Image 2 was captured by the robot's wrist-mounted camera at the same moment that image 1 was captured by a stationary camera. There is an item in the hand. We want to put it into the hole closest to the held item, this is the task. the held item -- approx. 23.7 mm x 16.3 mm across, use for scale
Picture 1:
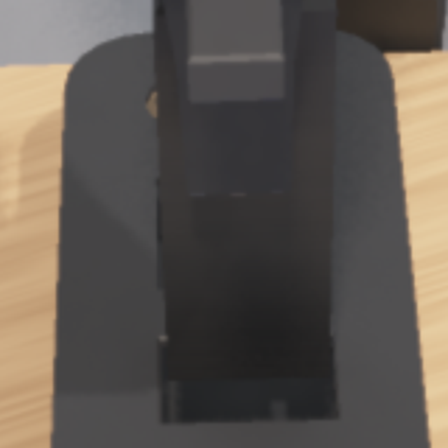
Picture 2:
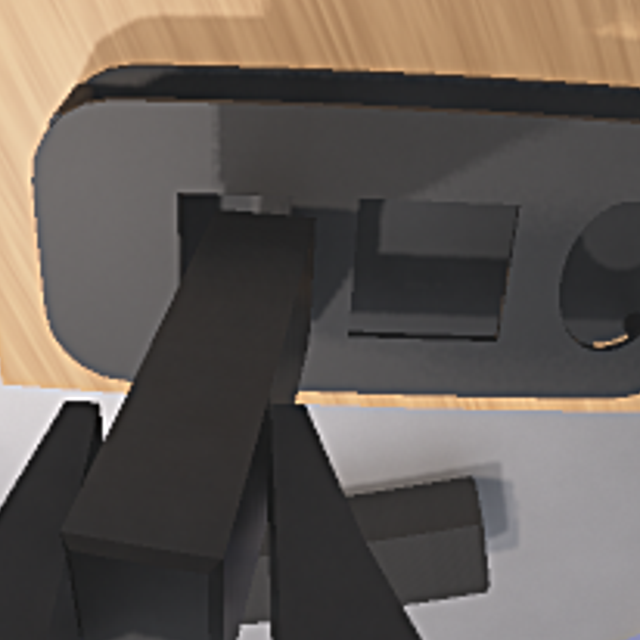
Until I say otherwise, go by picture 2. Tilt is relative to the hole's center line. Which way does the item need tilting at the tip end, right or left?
Left
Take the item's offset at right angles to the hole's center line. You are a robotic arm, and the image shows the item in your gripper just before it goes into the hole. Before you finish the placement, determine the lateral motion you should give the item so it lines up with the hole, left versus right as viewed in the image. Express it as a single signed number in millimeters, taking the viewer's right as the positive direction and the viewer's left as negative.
-5.3 mm
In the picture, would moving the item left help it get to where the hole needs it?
Yes
